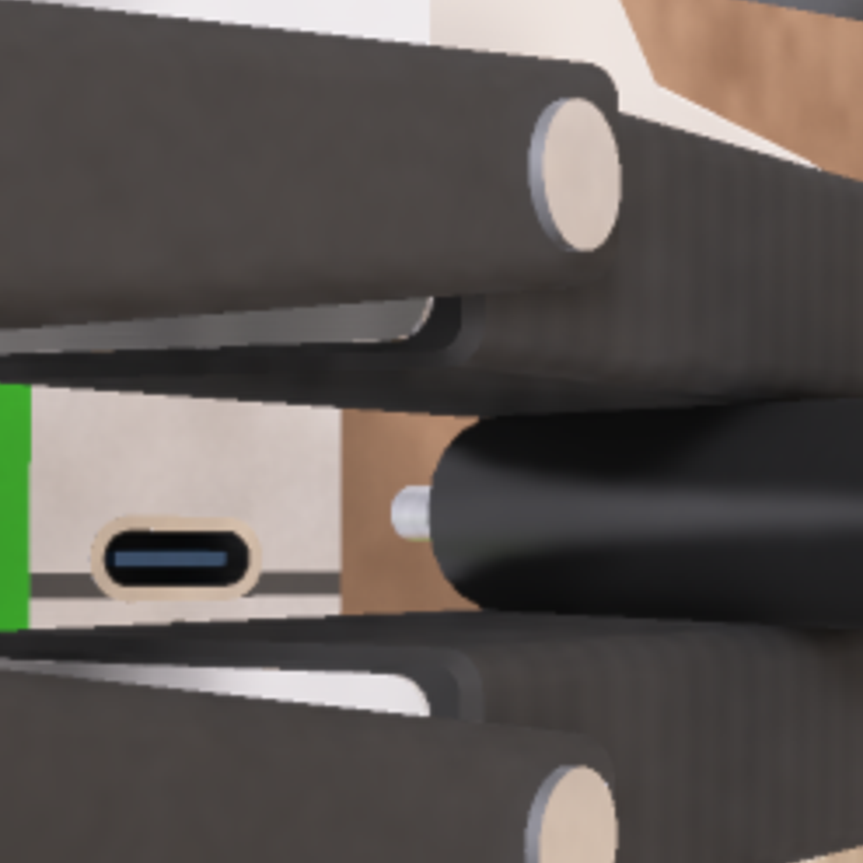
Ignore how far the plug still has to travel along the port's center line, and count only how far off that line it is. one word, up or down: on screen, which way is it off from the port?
up
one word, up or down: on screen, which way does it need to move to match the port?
down
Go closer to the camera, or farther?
Farther.
